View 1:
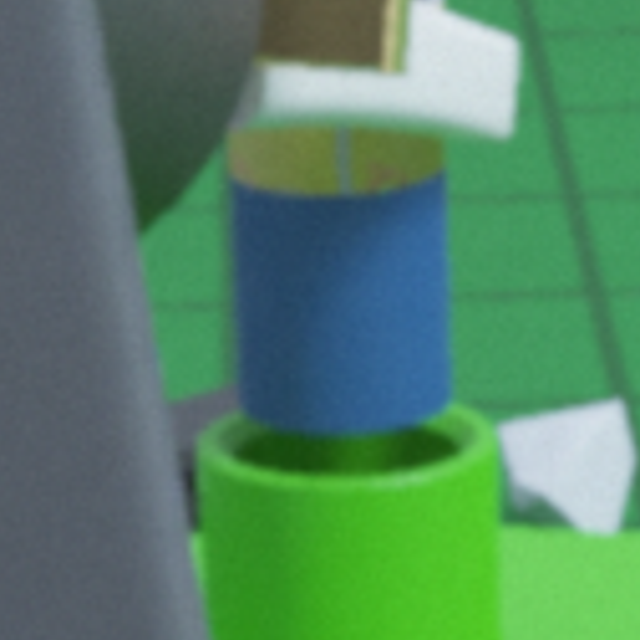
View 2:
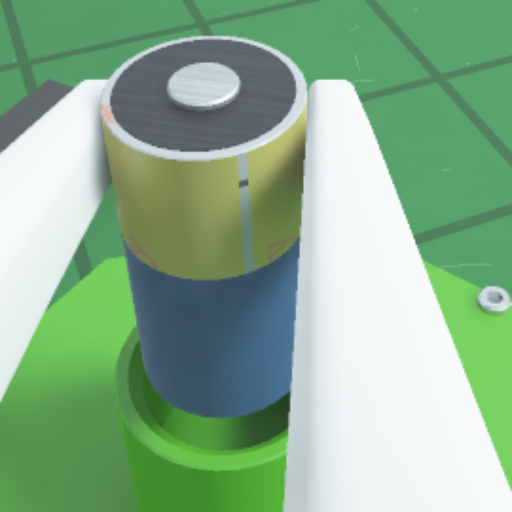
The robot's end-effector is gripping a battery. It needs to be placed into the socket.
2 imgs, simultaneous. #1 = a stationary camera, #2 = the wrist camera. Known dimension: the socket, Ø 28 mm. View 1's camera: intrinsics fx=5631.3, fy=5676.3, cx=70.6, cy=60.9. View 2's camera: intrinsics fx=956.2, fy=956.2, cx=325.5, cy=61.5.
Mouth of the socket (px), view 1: [346, 437]
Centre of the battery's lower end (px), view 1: [344, 403]
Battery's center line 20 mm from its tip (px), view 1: [339, 243]
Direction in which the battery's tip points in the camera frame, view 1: [0.04, 0.97, 0.24]
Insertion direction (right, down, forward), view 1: [0.04, 0.97, 0.24]
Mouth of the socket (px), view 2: [229, 363]
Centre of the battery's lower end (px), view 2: [227, 346]
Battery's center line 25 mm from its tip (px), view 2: [216, 232]
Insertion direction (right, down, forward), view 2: [0.00, 0.82, 0.58]
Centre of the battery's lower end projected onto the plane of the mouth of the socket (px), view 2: [229, 364]
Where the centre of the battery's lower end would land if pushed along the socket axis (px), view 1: [345, 437]
